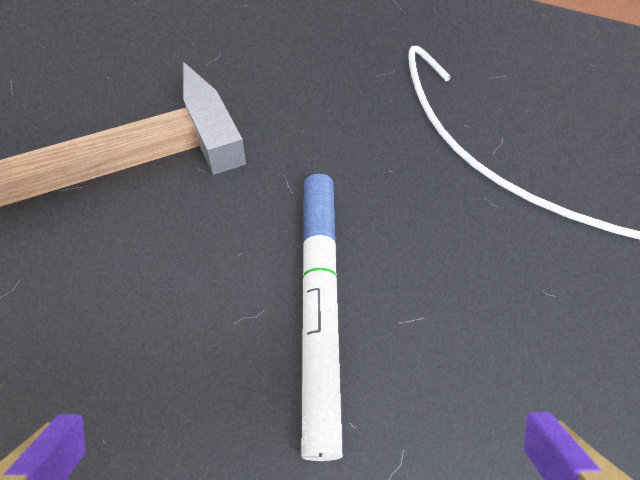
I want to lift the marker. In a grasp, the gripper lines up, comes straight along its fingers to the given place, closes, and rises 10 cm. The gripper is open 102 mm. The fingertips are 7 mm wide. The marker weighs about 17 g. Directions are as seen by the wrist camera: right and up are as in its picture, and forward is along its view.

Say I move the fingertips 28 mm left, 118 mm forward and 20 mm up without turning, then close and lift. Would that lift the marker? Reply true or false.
true

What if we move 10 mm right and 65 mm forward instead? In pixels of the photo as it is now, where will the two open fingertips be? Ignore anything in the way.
(196, 364) and (478, 363)

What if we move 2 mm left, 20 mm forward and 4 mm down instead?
(111, 420) and (485, 418)

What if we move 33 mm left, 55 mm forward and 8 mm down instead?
(63, 395) and (362, 394)

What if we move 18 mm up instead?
(85, 353) and (525, 353)

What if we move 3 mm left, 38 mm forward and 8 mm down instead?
(133, 411) and (465, 410)

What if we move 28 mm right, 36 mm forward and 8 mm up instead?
(232, 362) and (568, 362)

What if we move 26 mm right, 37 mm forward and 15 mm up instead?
(227, 338) and (559, 338)
